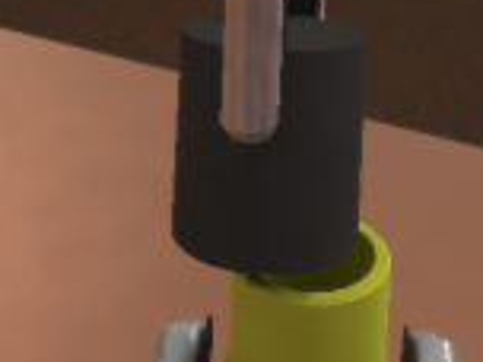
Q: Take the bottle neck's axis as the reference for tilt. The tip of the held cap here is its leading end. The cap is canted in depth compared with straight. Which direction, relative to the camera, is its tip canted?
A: Toward the camera
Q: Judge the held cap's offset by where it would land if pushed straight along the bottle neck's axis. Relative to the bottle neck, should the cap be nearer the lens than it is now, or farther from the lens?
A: Nearer
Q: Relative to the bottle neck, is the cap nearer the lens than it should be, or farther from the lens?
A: Farther
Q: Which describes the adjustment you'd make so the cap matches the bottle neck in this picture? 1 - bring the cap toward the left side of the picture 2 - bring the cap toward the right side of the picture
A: 2
